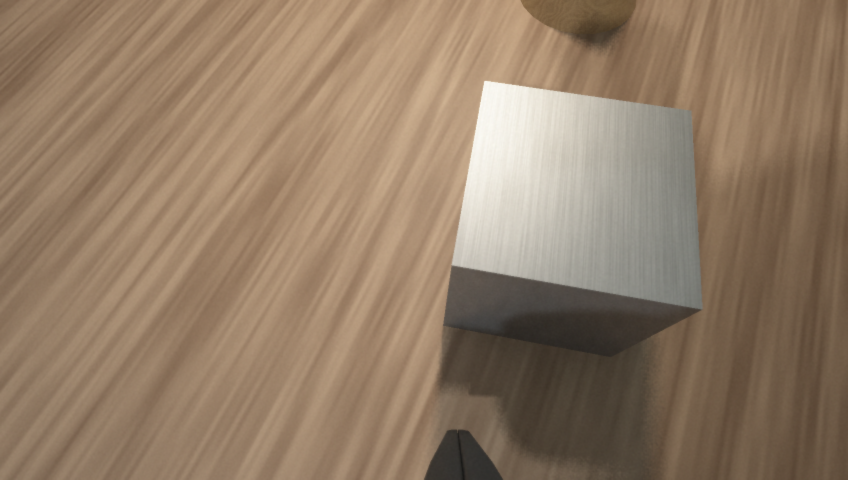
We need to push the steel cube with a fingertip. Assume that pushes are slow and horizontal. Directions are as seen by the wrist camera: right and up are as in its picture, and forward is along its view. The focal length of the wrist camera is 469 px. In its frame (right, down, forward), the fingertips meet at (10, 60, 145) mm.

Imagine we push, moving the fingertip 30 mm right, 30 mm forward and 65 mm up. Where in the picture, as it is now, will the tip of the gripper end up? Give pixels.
(533, 226)

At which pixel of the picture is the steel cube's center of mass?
(552, 230)

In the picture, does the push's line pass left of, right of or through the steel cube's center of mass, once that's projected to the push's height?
Left of it

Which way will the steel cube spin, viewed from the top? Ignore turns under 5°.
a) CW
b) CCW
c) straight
a
